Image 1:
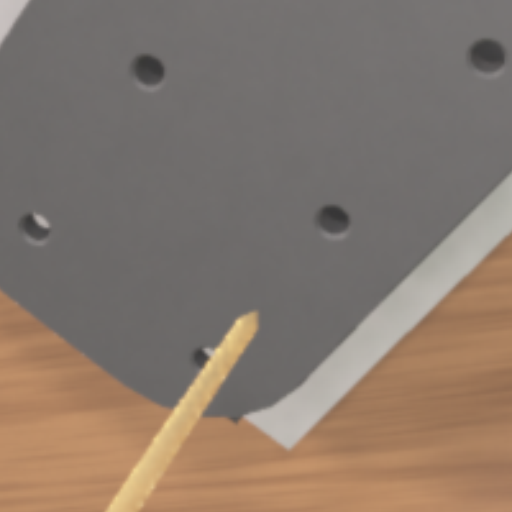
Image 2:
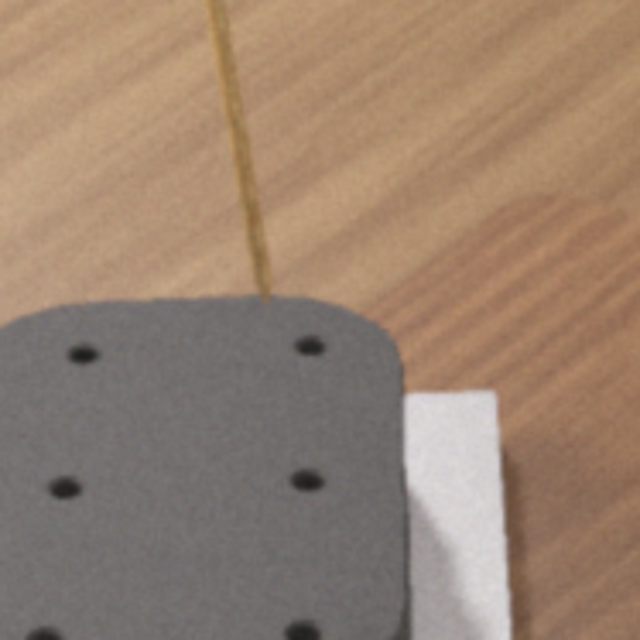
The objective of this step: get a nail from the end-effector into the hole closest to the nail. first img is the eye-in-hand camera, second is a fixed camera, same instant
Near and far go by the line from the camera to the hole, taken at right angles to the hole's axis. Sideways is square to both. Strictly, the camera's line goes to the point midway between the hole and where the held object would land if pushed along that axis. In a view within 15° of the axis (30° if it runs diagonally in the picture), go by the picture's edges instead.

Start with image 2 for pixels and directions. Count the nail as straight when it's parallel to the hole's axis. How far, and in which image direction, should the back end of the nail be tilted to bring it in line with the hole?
5.3° to the right
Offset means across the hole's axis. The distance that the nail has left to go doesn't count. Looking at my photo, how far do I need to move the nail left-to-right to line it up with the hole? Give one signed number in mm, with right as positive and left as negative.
+3.5 mm
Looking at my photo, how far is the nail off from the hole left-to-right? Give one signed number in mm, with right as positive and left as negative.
-3.5 mm
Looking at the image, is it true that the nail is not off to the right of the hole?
Yes
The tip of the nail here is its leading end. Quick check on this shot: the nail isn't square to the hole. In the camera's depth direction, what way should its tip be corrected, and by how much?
Away from the camera, 6.2°
